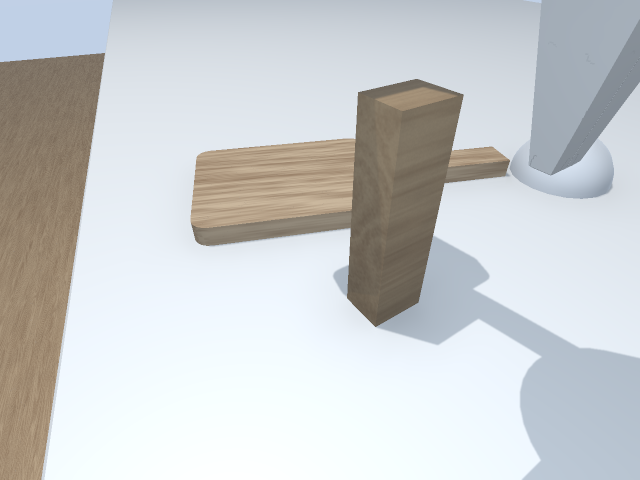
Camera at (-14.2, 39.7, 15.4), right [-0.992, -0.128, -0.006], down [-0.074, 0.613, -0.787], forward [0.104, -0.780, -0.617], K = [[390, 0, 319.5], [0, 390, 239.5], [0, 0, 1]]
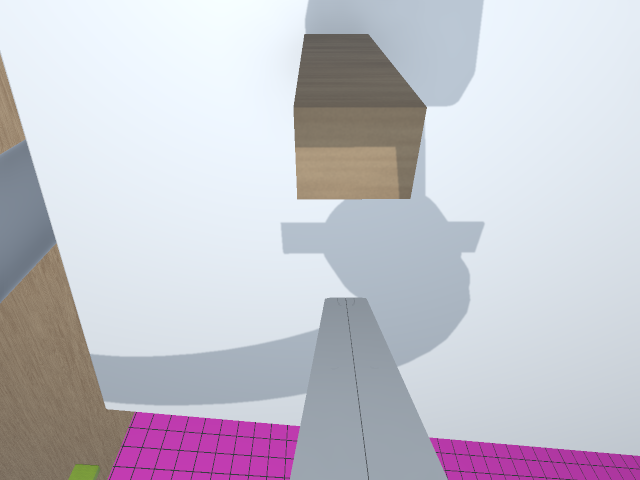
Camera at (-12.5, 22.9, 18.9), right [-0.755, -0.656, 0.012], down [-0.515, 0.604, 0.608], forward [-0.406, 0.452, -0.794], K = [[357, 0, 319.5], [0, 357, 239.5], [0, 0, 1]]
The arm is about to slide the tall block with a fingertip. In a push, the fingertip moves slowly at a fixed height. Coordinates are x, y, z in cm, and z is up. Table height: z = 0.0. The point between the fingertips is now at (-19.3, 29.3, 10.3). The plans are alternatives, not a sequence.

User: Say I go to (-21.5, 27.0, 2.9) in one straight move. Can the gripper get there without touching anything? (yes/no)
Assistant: yes

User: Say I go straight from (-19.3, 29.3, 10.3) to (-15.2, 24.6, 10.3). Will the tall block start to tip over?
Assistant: Yes.

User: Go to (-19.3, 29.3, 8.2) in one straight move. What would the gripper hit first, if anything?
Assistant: Nothing
